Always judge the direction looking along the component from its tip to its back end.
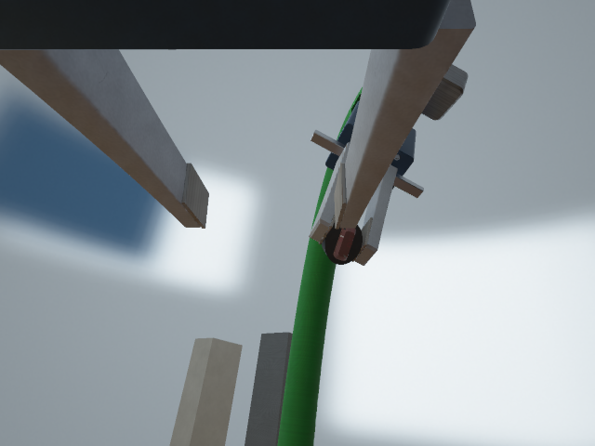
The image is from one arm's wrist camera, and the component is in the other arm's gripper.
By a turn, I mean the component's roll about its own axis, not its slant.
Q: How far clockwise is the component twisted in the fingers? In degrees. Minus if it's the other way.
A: -9
